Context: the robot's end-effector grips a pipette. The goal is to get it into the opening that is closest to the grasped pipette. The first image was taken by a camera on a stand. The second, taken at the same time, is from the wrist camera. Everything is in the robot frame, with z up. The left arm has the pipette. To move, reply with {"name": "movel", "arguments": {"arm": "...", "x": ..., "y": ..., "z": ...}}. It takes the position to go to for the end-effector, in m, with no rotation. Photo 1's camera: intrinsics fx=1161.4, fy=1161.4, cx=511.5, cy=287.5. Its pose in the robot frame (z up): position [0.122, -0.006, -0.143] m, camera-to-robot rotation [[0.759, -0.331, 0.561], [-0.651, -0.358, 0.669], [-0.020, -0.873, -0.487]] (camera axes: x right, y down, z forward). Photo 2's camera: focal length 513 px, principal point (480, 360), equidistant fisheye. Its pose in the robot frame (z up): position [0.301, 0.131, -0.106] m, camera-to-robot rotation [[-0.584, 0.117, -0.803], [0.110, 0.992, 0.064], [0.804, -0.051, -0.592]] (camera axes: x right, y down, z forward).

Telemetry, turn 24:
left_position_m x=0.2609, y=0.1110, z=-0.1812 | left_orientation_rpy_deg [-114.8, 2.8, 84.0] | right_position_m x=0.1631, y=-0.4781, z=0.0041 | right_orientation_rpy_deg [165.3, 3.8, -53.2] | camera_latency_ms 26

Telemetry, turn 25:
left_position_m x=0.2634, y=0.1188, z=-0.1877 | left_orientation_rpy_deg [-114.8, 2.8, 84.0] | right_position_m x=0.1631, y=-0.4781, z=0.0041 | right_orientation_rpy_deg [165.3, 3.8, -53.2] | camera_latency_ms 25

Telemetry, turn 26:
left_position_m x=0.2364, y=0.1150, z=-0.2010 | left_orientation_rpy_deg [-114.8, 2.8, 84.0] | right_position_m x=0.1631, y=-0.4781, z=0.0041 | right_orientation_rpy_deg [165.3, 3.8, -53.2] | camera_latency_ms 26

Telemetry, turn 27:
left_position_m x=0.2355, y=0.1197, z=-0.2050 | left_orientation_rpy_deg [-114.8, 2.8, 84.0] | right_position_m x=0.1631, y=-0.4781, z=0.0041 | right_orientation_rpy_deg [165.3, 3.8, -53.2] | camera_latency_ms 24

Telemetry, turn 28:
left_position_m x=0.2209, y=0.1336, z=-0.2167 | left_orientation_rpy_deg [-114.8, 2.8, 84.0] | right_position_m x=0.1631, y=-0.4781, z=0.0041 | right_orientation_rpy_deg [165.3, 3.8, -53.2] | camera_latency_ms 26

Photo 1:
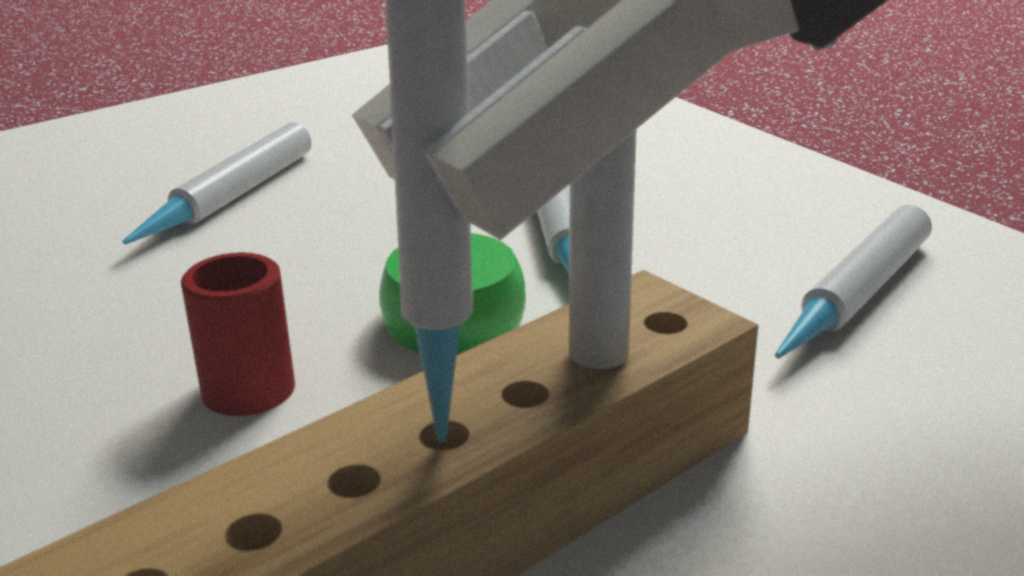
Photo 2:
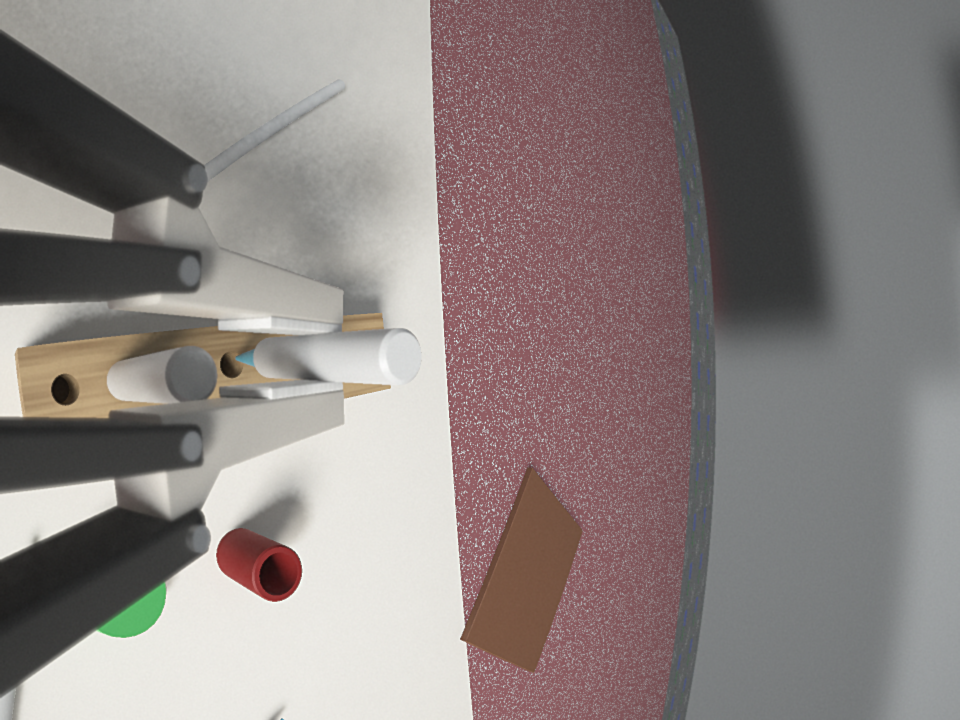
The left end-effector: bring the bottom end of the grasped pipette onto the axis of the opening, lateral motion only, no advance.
{"name": "movel", "arguments": {"arm": "left", "x": 0.2229, "y": 0.1356, "z": -0.2167}}
